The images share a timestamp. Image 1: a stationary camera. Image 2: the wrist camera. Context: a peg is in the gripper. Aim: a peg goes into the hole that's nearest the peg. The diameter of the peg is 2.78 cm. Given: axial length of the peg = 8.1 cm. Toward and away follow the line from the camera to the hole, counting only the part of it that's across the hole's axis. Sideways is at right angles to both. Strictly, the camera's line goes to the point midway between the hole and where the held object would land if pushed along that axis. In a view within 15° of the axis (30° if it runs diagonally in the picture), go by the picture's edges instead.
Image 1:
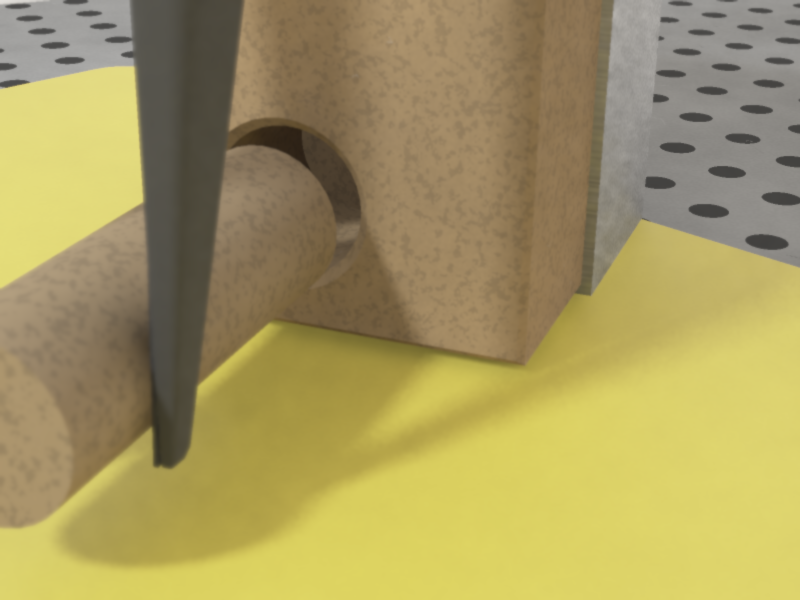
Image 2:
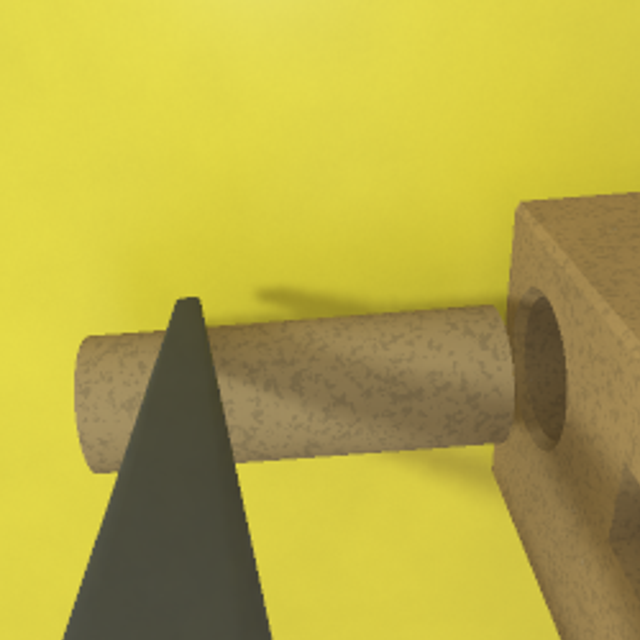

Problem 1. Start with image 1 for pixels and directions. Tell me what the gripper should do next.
It's lined up and straight, so guide it straight in.
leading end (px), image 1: (264, 222)
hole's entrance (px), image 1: (283, 205)
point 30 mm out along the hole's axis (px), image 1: (203, 264)
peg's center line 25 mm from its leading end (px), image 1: (194, 273)
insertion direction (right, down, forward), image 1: [0.36, -0.38, 0.85]
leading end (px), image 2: (493, 373)
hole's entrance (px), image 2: (537, 369)
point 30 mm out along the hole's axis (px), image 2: (387, 380)
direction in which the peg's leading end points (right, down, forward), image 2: [1.00, -0.08, -0.01]
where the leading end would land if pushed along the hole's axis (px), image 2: (536, 370)
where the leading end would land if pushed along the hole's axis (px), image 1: (285, 206)
